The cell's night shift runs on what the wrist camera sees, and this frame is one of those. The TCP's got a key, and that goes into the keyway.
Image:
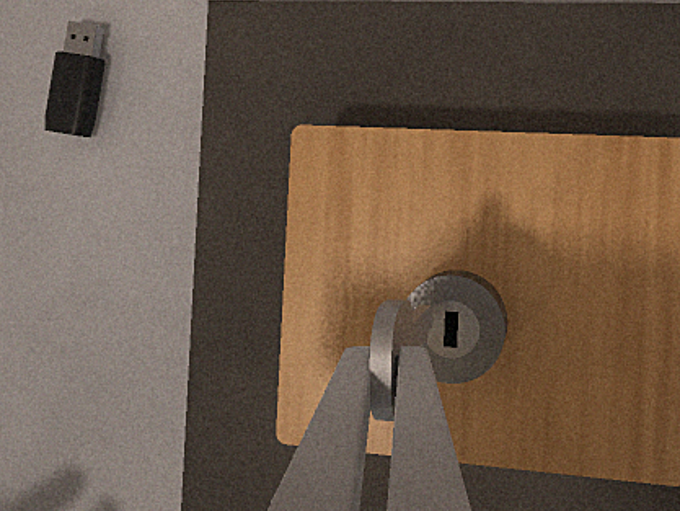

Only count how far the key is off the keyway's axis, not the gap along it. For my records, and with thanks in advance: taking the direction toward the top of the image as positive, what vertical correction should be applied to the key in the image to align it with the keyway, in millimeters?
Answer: -3.8 mm
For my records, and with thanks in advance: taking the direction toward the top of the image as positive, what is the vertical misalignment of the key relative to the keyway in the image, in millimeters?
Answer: +3.8 mm
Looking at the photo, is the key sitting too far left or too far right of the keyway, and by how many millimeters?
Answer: Too far left, 4.4 mm
